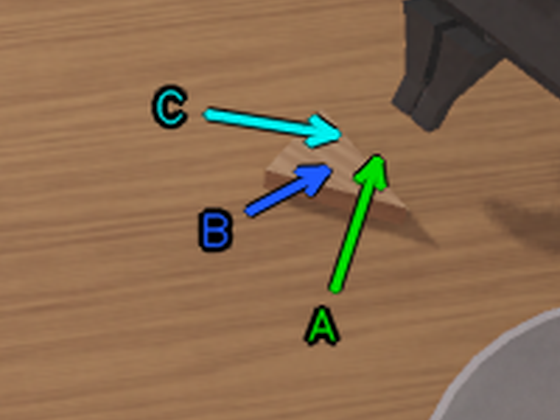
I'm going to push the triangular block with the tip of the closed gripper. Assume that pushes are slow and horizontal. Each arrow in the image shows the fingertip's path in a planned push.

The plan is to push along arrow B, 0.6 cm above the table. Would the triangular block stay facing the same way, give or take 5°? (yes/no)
no
